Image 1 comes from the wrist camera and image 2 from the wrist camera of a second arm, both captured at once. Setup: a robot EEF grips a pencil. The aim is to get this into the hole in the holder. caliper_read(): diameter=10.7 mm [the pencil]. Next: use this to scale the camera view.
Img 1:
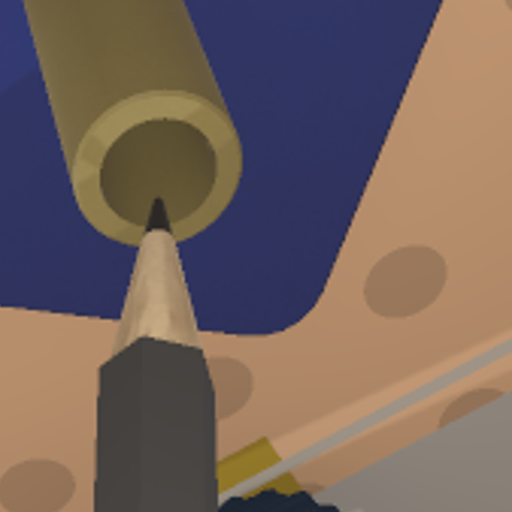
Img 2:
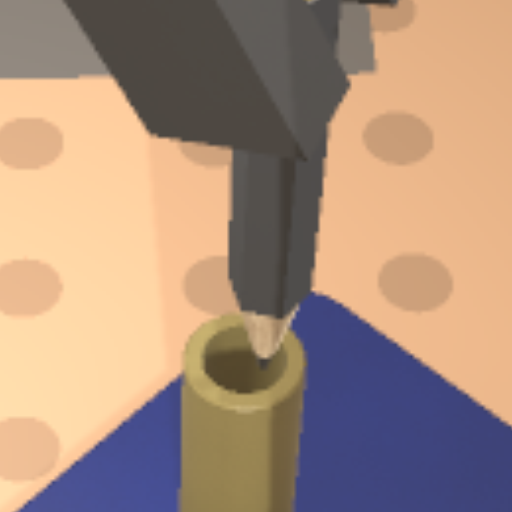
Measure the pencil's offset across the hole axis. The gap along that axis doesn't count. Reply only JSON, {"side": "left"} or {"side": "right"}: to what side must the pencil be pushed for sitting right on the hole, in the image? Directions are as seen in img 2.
{"side": "left"}
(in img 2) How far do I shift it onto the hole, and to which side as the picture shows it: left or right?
2.6 mm to the left
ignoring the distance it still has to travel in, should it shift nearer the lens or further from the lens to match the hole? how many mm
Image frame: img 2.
further from the lens, 1.2 mm
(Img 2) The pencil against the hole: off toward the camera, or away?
toward the camera
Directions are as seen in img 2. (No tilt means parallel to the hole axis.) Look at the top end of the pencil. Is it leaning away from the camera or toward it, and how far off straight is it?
Toward the camera, 12 degrees
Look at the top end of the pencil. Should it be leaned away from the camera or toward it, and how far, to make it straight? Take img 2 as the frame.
Away from the camera, 12 degrees
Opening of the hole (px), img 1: (158,174)
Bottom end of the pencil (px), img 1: (158,202)
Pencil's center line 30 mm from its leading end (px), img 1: (157,425)
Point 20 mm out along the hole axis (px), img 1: (200,298)
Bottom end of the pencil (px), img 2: (263,366)
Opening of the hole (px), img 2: (244,359)
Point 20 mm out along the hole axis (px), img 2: (249,264)
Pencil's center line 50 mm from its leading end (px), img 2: (276,180)
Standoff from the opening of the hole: 0.3 mm
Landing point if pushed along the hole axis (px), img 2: (263,367)
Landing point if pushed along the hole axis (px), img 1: (157,200)
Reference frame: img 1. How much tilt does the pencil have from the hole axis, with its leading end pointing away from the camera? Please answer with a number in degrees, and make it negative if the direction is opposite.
-2
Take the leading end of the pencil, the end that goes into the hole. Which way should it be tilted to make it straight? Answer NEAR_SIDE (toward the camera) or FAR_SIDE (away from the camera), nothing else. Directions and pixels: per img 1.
FAR_SIDE
